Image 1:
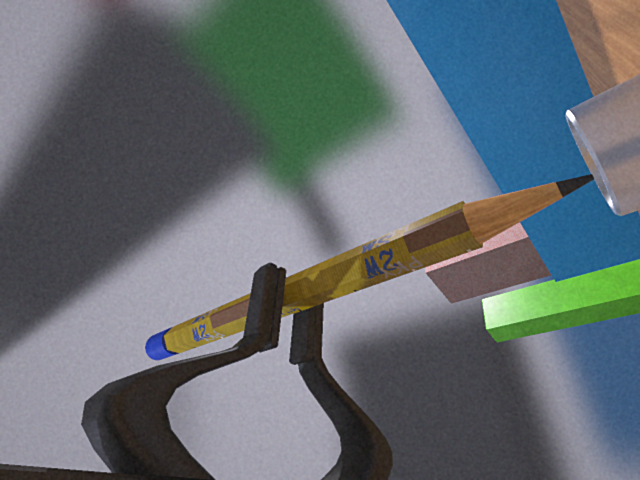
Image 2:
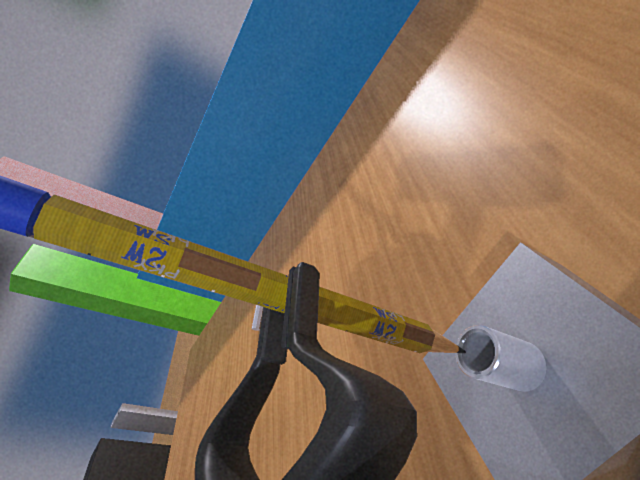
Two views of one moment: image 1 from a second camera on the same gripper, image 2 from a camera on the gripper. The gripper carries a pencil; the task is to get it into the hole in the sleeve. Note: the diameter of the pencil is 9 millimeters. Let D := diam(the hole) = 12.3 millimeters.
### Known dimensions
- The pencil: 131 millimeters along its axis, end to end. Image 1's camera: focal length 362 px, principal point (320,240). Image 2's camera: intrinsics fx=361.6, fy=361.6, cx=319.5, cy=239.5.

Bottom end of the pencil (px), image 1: (593,176)
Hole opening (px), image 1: (590,163)
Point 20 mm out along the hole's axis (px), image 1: (456,219)
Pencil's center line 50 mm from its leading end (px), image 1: (335,277)
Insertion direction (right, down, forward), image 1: [0.74, -0.37, -0.56]
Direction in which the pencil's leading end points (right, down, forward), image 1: [0.75, -0.36, -0.55]
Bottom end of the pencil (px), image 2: (464,351)
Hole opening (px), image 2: (475,350)
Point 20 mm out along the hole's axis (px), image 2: (429,336)
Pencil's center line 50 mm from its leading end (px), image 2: (338,311)
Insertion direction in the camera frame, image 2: [0.85, 0.34, 0.41]
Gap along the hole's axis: 0.2 mm
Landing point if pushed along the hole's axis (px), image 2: (465,352)
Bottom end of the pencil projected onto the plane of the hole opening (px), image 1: (594,176)
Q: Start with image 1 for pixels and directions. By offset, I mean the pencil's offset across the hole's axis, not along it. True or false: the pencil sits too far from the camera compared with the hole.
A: True
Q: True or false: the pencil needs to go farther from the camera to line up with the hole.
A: False
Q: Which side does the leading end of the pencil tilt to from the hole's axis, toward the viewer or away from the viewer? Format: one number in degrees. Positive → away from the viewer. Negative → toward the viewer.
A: 0
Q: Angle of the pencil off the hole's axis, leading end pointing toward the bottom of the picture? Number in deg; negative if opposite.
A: 0
